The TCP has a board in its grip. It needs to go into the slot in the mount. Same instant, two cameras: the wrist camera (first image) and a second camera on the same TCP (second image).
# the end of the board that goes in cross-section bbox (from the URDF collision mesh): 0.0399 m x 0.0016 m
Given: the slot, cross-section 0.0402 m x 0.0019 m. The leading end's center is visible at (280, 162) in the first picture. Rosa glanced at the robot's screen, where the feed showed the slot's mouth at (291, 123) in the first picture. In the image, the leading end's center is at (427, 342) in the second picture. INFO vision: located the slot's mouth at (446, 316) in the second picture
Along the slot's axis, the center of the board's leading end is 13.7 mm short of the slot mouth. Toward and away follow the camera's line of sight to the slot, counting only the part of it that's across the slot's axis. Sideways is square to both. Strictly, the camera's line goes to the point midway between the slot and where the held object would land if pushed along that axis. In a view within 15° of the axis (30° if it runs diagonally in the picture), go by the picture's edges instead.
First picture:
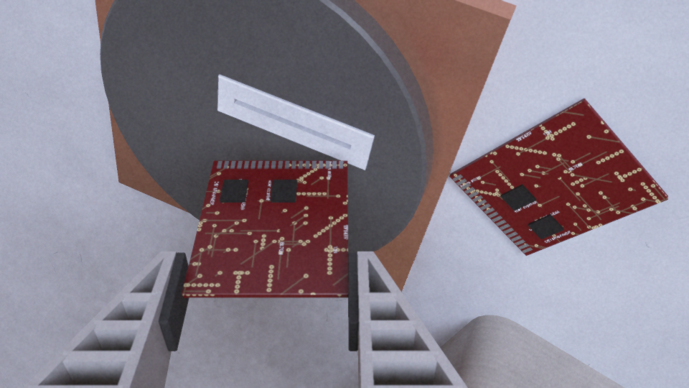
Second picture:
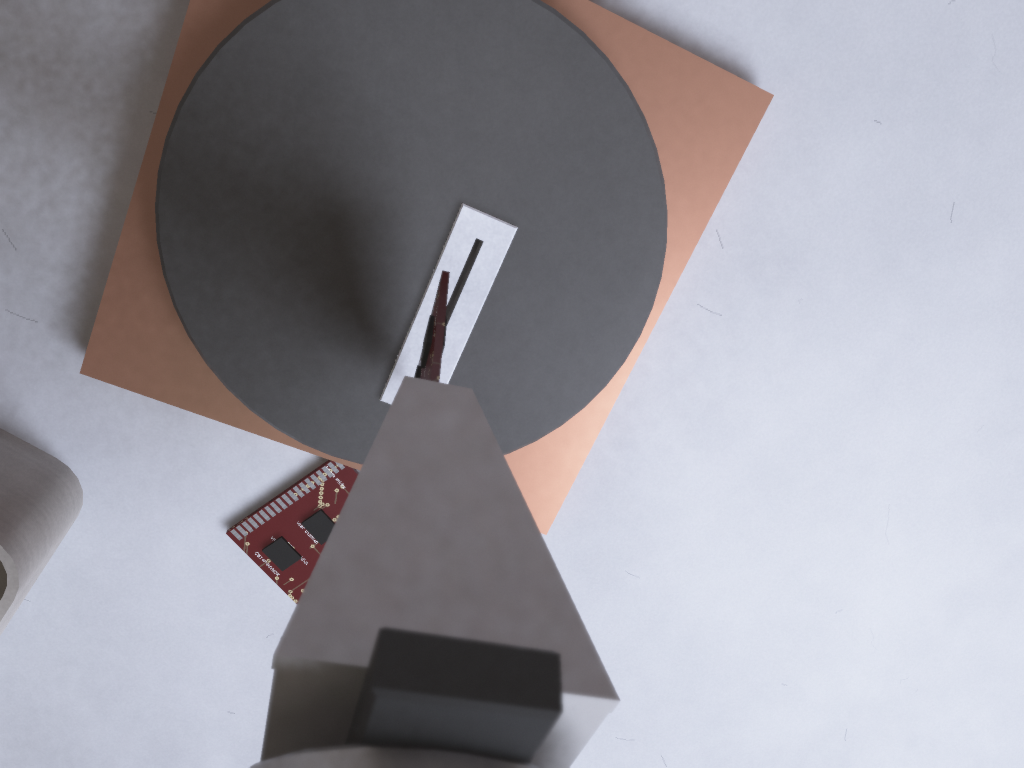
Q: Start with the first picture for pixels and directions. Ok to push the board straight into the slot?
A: Not yet. Swing the board's tail end 18° to the left and 12° further from the camera, pivoting on its leading end. Twist it 10° clockwise, as seen from its tail end. Shift the board 4 mm to the left and 2 mm nearer to the camera. Then push it straight in.
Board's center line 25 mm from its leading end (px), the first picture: (274, 221)
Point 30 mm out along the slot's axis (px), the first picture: (245, 183)
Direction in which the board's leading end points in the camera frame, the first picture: [0.00, -0.67, 0.74]
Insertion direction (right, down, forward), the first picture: [0.37, -0.63, 0.68]
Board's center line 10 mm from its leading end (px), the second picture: (424, 371)
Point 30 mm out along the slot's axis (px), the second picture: (449, 358)
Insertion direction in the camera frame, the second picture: [-0.09, -0.36, 0.93]
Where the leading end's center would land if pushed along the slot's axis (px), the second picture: (427, 323)
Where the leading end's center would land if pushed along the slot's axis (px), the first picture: (300, 136)
